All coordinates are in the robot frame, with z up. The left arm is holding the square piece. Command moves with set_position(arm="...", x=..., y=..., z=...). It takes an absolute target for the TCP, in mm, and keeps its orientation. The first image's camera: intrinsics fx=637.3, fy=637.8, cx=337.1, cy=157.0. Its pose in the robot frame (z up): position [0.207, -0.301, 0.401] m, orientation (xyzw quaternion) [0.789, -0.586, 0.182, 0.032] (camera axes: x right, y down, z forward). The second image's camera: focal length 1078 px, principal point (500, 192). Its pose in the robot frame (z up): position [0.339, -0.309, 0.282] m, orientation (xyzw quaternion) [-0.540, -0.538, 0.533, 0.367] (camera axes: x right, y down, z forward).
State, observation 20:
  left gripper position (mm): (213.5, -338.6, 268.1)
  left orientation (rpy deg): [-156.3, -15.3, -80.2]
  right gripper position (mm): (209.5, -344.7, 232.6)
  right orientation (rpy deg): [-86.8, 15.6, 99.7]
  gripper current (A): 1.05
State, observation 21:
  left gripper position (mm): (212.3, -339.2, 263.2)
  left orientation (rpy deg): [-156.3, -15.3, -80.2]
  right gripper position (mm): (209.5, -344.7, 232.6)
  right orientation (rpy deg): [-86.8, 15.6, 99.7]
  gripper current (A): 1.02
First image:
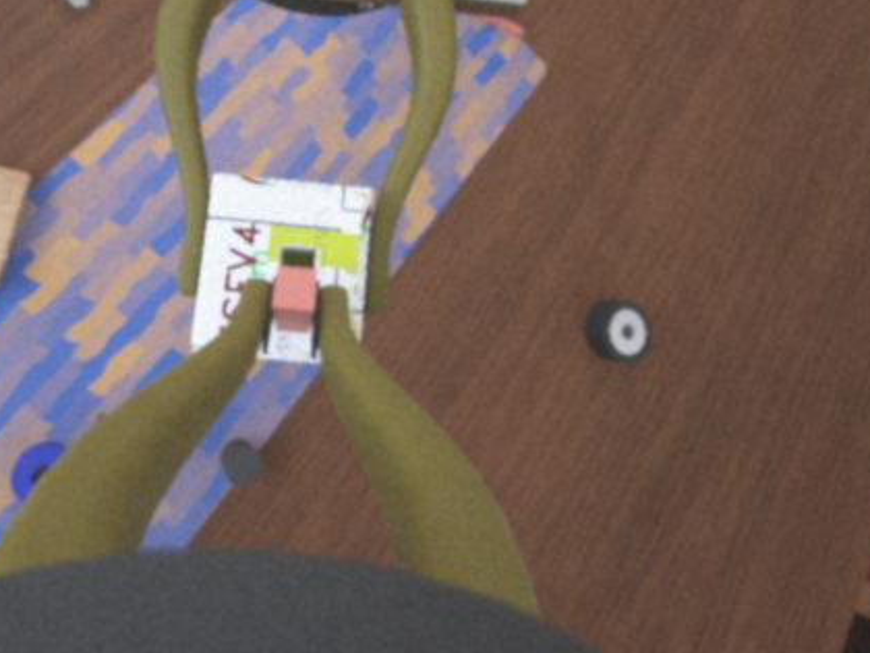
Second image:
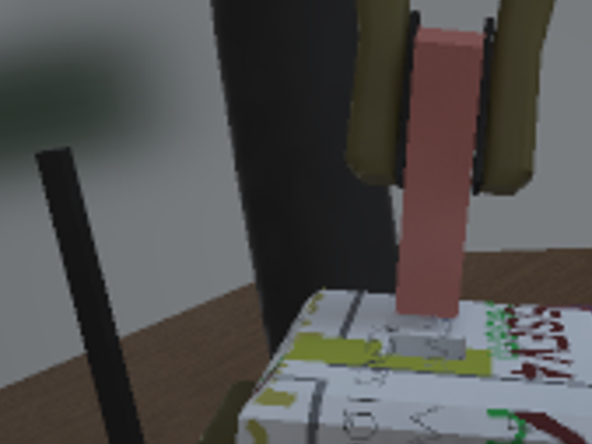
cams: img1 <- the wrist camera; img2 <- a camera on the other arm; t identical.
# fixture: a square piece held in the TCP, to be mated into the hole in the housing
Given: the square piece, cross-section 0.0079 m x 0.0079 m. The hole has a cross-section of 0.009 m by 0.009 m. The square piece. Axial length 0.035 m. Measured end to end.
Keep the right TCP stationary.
set_position(arm="right", x=209.5, y=-344.7, z=232.6)
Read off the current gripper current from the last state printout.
1.02 A
